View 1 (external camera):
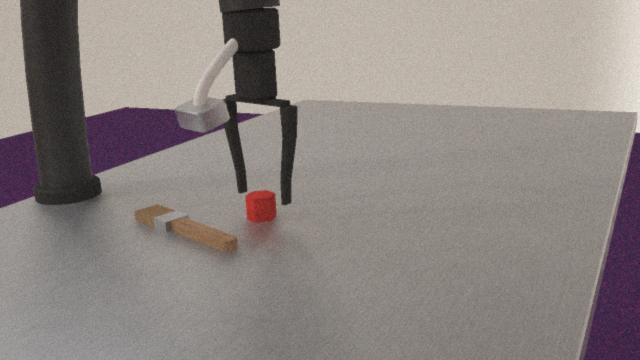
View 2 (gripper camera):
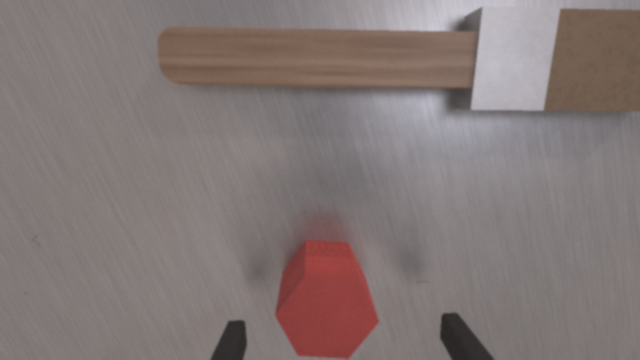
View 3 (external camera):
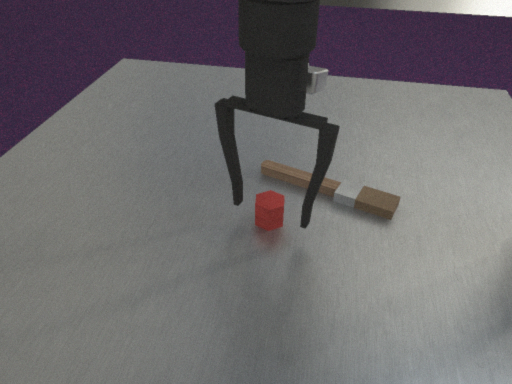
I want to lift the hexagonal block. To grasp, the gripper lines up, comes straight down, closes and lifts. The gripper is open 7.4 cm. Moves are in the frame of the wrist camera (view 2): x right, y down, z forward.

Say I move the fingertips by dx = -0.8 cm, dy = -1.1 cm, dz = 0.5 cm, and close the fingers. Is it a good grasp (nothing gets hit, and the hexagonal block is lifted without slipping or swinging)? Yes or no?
Yes
